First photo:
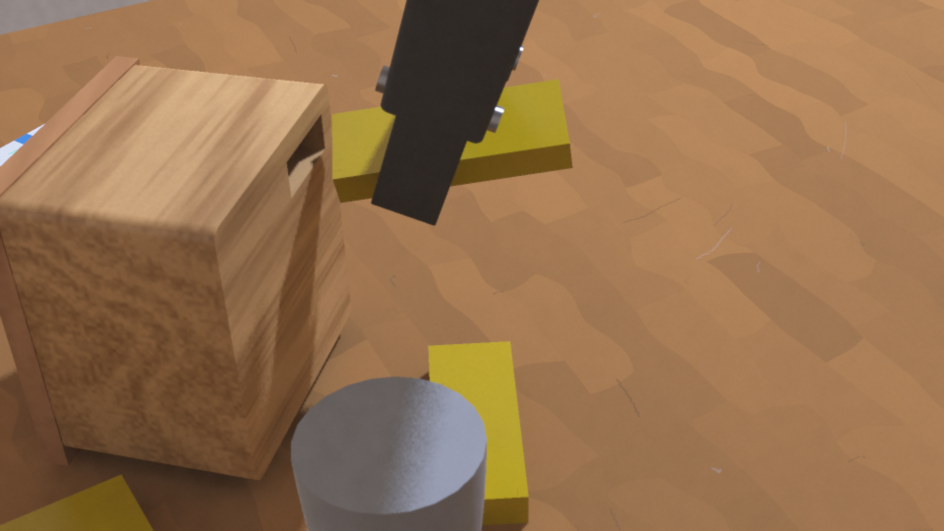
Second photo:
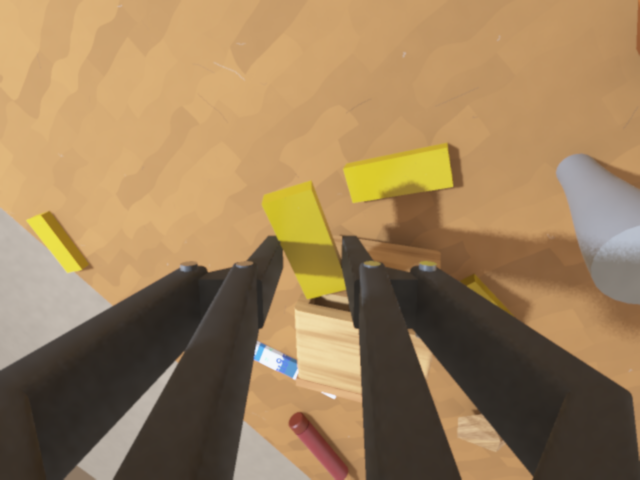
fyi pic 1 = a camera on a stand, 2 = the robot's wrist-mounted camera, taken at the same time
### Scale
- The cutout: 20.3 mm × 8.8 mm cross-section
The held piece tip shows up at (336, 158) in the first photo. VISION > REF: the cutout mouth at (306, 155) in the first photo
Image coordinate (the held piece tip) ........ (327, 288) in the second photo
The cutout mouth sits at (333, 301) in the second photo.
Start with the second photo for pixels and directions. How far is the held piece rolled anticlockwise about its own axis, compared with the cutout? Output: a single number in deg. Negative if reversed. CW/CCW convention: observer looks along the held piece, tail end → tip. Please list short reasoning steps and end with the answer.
Across its tip, its midline runs from (307, 293) to (348, 282)
Matched to the cutout, that would run from (308, 289) to (348, 287)
So it's rolled about 16° anticlockwise
Answer: 16
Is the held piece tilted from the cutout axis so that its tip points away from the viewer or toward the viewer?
away
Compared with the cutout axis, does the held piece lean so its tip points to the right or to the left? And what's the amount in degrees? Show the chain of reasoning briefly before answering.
Tip at (327, 288)
30 mm back along its center line: (304, 234)
If it were straight, that would be at (328, 229)
The difference has a component of 23.6 px to the left
At about 2.54 px/mm, that's 23.6 / 2.54 = 9.3 mm
Its tail end leans asin(9.3 / 30) = 18° that way, so its tip points to the right
Answer: 18° right
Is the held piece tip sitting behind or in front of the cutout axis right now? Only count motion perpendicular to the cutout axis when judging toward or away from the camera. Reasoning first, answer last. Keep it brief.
The second photo: tip at (327, 288), cutout at (333, 301)
The first photo: tip at (336, 158), cutout at (306, 155)
Let g be the gap along the axis, d the offset away from the second photo's camera, and s the offset to the right in the second photo
s ≈ -2.6 mm
In the second photo it looks 5.7 mm out along the axis: 0.75 g + 0.67 d + 0.01 s = 5.7
In the first photo it looks -0.2 mm across the axis (down is positive): 0.68 d + 0.74 s = -0.2
Solving: g = 5.4 mm, d = 2.5 mm
Answer: behind
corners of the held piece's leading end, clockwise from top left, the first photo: (331, 114), (339, 138), (340, 203), (332, 179)
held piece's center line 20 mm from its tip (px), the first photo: (428, 144)
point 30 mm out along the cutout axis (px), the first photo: (443, 171)
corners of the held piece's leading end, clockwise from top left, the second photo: (307, 287), (348, 277), (349, 288), (306, 299)
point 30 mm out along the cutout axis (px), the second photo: (334, 244)
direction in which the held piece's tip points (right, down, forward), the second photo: [0.31, 0.78, 0.54]
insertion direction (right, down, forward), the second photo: [0.00, 0.85, 0.53]
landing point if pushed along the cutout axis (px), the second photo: (327, 297)
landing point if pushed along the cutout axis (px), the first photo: (312, 155)
